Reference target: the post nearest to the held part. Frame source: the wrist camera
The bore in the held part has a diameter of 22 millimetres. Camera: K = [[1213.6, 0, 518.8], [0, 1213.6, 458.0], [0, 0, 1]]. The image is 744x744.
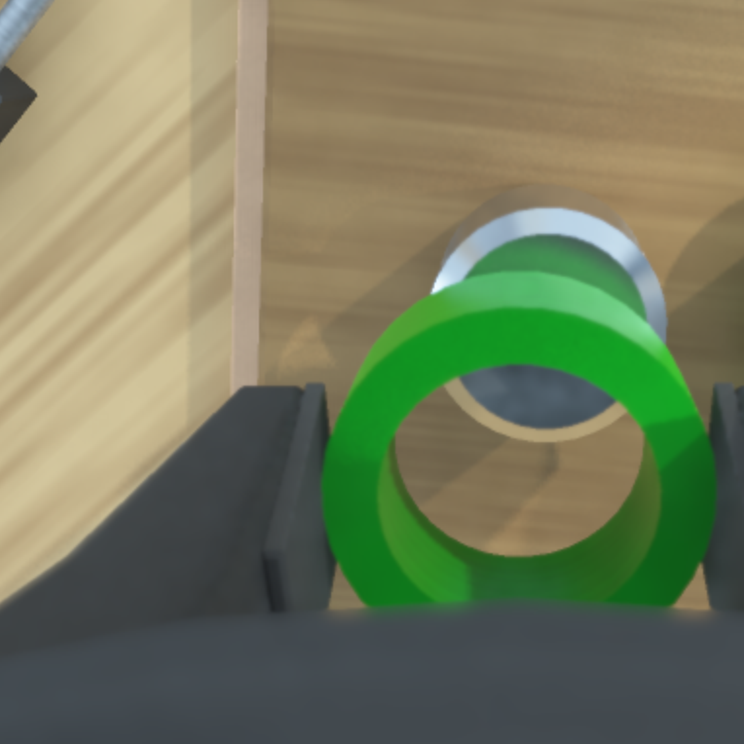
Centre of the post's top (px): (547, 334)
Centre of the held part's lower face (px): (519, 442)
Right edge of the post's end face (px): (647, 330)
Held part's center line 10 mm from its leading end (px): (519, 483)
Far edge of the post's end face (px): (550, 429)
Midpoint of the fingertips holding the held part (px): (519, 462)
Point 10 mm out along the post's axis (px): (550, 365)
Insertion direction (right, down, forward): [0.00, -0.34, 0.94]
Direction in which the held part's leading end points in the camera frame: [0.00, -0.34, 0.94]
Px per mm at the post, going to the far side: 11.4

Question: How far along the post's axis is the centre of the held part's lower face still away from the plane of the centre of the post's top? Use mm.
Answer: Can't tell exactly from nearly end-on: roughly 0 to 8 mm. A side view would help.
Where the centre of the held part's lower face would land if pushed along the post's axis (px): (519, 442)
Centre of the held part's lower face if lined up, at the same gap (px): (547, 334)

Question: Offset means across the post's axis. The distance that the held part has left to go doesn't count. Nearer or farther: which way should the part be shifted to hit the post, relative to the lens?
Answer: Nearer

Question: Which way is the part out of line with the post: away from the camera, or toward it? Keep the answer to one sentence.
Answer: It is out of line away from the camera.
